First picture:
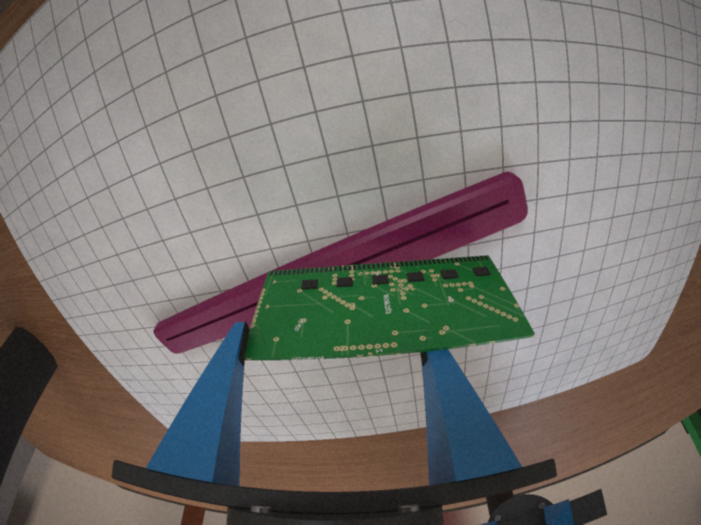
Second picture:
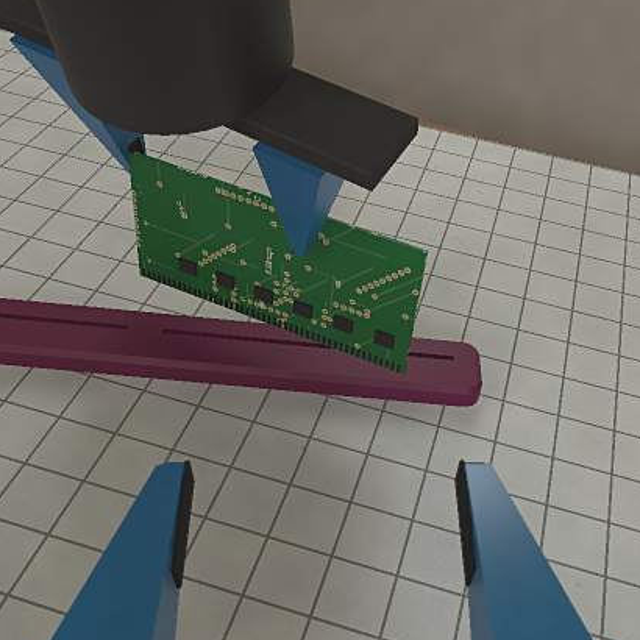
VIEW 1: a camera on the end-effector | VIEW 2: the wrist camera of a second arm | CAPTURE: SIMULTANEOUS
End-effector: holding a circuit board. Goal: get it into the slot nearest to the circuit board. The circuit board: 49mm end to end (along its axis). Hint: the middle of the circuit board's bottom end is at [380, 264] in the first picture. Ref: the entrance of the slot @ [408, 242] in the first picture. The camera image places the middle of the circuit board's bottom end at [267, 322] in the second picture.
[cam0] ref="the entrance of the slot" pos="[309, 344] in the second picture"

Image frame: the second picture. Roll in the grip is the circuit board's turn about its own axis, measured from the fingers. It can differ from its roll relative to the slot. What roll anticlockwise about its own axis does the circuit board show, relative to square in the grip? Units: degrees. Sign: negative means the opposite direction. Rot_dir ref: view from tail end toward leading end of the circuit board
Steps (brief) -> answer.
Across its leading end, its midline runs from [147, 276] to [397, 371]
Square in the fingers, that would run from [157, 268] to [389, 381]
So it's rolled about 7° anticlockwise
Final answer: 7
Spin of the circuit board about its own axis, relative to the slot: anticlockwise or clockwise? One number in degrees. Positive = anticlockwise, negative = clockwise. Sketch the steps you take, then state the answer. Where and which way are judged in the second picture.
Across its leading end, its midline runs from [147, 276] to [397, 371]
Matched to the slot, that would run from [126, 308] to [406, 335]
So it's rolled about 21° clockwise
Final answer: -21
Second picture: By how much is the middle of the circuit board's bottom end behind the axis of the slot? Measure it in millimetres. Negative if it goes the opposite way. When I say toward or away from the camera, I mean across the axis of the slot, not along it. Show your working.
The second picture: leading end at [267, 322], slot at [309, 344]
The first picture: leading end at [380, 264], slot at [408, 242]
Let g be the gap along the axis, d the offset away from the second picture's camera, and s the offset to the right in the second picture
s ≈ -14.3 mm
In the second picture it looks 6.4 mm out along the axis: 0.71 g + 0.7 d + 0.02 s = 6.4
In the first picture it looks 5.4 mm out along the axis: 0.53 g - 0.84 d - 0.14 s = 5.4
Solving: g = 8.3 mm, d = 1.2 mm
Final answer: 1.2
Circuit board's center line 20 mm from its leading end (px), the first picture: [384, 294]
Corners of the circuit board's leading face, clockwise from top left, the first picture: [274, 270], [483, 255], [482, 258], [274, 273]
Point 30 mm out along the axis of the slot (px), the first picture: [421, 283]
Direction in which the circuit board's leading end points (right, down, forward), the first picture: [-0.01, -0.56, 0.83]
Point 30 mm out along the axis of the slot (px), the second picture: [314, 276]
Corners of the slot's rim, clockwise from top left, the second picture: [169, 329], [447, 355], [447, 359], [168, 333]
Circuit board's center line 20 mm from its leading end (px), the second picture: [269, 275]
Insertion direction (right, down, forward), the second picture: [-0.10, 0.75, 0.65]
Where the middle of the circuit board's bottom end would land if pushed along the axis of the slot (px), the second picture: [267, 340]
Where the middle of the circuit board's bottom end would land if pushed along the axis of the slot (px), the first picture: [378, 253]
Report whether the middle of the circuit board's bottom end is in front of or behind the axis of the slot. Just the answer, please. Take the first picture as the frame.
Behind
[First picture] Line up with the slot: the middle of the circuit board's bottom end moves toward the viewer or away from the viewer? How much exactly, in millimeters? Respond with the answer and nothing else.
2.5 mm toward
